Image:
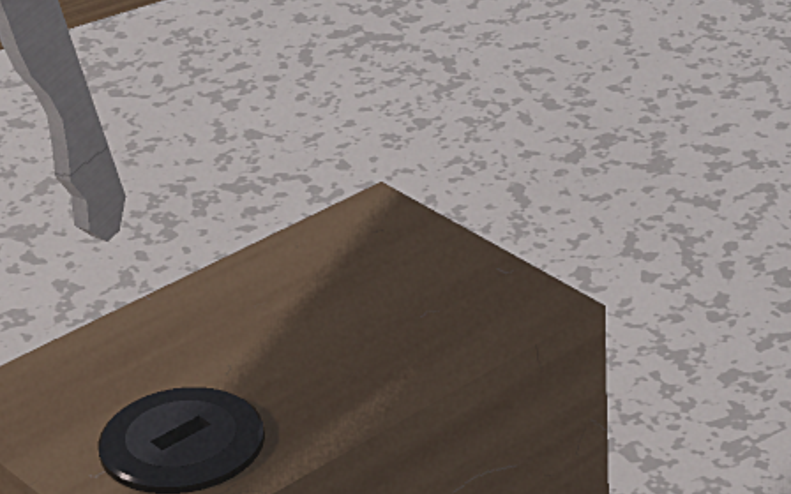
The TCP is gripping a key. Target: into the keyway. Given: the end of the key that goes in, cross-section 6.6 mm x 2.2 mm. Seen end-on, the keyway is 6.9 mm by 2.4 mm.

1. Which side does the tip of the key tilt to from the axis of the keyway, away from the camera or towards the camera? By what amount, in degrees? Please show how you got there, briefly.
If it were straight, the key would be seen about 59° from end-on
It's seen about 52° from end-on
Its rear end leans 59 - 52 = 7° towards the camera, so its tip points away from the camera
Answer: away, 7 degrees
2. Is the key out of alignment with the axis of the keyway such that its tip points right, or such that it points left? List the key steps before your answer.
Tip at (106, 233)
20 mm back along its center line: (52, 84)
If it were straight, that would be at (76, 66)
The difference has a component of 26.3 px left
At about 10.16 px/mm, that's 26.3 / 10.16 = 2.6 mm
Its rear end leans asin(2.6 / 20) = 7° that way, so its tip points right
Answer: right
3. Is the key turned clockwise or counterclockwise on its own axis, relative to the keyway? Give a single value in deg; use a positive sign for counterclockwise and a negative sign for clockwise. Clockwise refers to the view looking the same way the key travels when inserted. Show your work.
Across its tip, its midline runs from (100, 239) to (112, 228)
Matched to the keyway, that would run from (98, 238) to (113, 228)
So it's rolled about 14° counterclockwise
Answer: 14
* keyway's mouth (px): (180, 433)
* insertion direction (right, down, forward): [0.01, 0.80, 0.60]
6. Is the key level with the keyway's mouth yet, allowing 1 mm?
no
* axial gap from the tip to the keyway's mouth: 28.3 mm
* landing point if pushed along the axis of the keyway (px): (143, 443)
